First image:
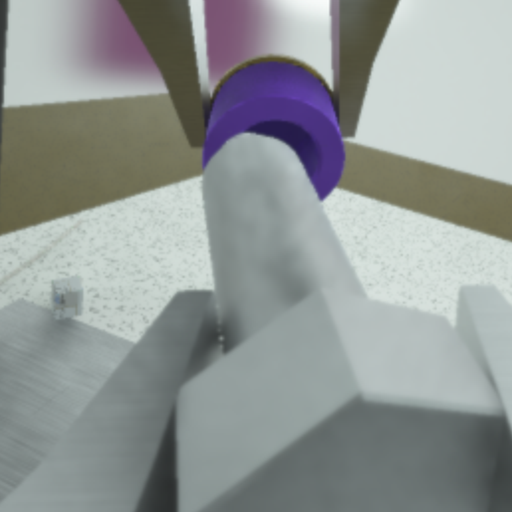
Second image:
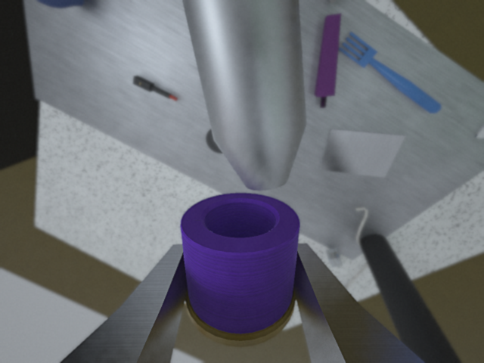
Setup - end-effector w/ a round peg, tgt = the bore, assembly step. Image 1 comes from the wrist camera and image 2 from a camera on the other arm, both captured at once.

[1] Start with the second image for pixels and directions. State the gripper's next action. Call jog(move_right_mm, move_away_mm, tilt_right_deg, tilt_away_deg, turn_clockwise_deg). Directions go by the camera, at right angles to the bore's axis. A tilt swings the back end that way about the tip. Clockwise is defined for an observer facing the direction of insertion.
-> jog(-8.0, 11.5, 10, 1, 0)
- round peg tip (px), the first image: (245, 154)
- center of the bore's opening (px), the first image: (275, 161)
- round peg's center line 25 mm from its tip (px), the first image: (261, 207)
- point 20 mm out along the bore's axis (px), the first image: (276, 198)
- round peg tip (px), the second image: (266, 181)
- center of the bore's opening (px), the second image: (240, 214)
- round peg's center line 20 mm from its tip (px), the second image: (255, 106)
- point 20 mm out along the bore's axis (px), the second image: (240, 160)
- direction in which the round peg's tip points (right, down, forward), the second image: [0.18, 0.93, 0.33]
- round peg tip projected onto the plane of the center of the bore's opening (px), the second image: (264, 233)
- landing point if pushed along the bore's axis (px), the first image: (247, 126)
